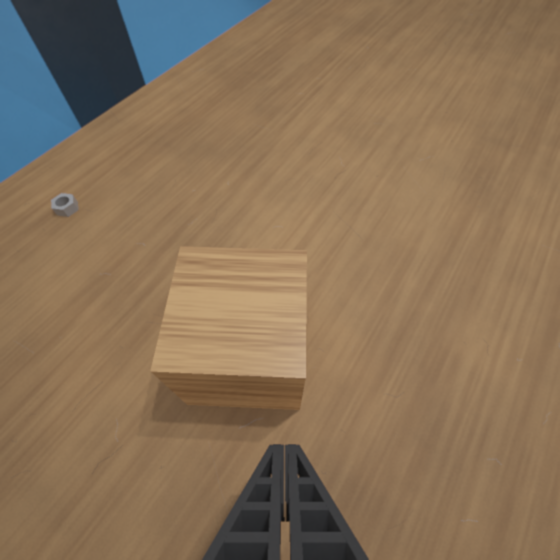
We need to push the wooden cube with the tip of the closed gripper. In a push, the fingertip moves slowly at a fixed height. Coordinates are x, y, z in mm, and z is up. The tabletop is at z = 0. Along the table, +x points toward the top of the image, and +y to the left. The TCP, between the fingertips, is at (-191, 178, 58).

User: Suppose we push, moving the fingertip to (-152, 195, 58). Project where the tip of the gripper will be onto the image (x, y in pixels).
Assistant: (245, 355)

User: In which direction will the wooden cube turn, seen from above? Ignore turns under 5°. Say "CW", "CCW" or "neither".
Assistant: neither

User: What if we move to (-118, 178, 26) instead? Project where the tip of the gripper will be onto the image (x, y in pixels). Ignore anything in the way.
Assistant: (283, 316)

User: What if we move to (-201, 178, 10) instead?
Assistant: (284, 485)
